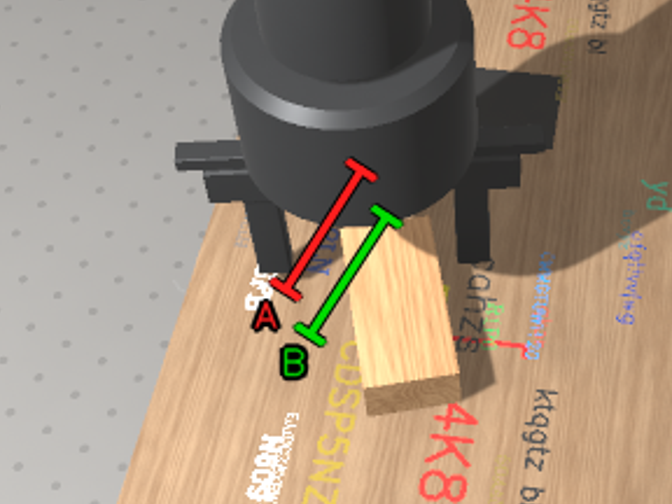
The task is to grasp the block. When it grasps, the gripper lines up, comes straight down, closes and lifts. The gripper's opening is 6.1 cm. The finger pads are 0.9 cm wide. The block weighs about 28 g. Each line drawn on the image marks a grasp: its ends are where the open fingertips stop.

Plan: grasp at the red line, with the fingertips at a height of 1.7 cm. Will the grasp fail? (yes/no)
yes
